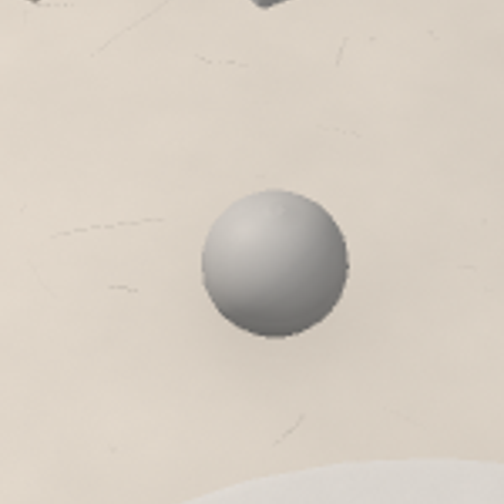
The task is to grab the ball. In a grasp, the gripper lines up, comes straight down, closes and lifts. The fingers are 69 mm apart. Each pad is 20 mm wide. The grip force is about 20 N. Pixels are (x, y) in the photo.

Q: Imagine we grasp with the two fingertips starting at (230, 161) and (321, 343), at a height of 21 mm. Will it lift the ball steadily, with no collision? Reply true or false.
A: true
